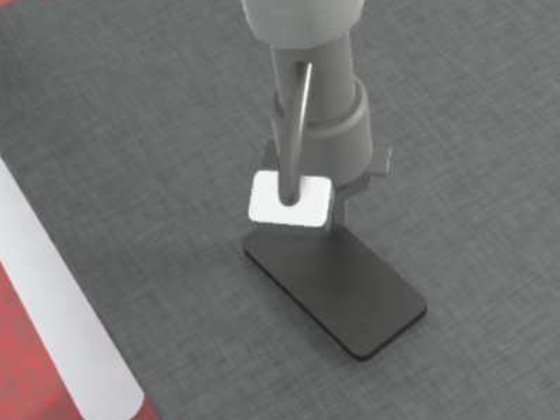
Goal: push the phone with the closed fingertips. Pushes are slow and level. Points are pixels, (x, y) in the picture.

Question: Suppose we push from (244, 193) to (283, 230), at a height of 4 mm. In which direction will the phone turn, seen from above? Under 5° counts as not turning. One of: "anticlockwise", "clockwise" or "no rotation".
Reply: no rotation
